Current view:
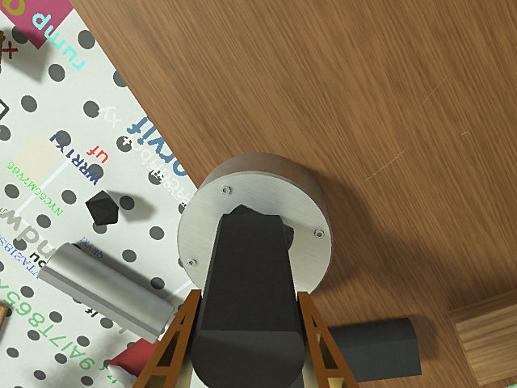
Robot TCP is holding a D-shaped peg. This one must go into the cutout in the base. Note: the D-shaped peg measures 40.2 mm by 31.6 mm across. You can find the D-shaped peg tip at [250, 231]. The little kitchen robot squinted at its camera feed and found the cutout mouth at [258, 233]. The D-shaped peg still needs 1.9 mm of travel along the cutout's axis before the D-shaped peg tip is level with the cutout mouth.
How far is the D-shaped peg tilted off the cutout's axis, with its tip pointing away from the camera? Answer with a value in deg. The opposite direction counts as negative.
0
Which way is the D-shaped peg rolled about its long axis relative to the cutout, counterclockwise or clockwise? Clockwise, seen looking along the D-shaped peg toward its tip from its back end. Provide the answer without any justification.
Counterclockwise
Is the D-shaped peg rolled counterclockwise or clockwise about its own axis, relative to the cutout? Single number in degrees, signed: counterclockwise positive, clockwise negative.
24
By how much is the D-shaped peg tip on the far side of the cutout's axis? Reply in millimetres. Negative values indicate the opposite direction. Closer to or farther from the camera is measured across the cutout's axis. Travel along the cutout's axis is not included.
-1
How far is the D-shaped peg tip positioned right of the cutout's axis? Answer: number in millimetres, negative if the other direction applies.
-5
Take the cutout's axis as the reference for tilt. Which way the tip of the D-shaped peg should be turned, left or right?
It should be turned to the right.
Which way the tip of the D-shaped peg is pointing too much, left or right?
It points too much to the left.
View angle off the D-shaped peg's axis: 26 deg
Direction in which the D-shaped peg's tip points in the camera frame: [-0.01, -0.35, 0.94]
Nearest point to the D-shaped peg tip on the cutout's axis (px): [258, 234]
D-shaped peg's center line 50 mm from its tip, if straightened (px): [240, 276]
